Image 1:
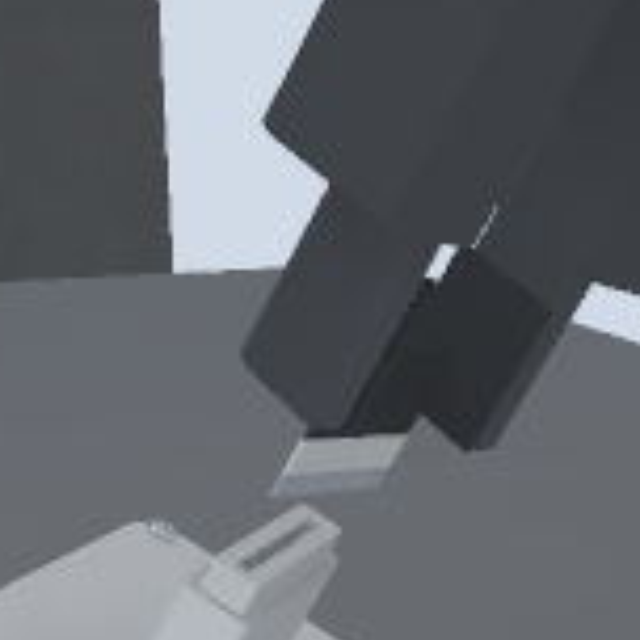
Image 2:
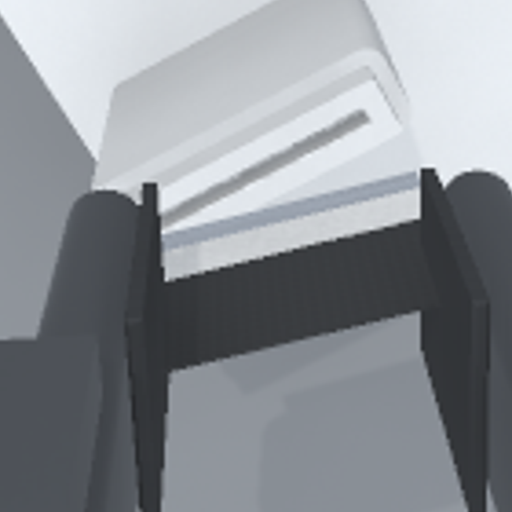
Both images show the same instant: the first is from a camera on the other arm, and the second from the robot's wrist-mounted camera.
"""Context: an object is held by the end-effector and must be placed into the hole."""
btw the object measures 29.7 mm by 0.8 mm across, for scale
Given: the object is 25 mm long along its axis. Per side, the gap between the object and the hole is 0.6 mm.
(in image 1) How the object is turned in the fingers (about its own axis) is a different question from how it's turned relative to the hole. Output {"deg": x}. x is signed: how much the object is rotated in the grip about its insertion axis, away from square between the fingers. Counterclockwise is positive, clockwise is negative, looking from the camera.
{"deg": 12}
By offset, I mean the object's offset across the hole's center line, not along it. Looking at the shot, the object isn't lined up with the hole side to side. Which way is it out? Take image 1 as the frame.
Right
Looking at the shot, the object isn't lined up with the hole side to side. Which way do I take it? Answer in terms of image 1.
Left
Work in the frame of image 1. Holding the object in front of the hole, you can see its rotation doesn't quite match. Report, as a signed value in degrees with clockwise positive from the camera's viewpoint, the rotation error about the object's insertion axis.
+14 degrees
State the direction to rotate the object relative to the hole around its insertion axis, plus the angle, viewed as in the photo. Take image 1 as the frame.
counterclockwise, 14°
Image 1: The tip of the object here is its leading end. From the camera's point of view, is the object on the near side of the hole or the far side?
The far side.
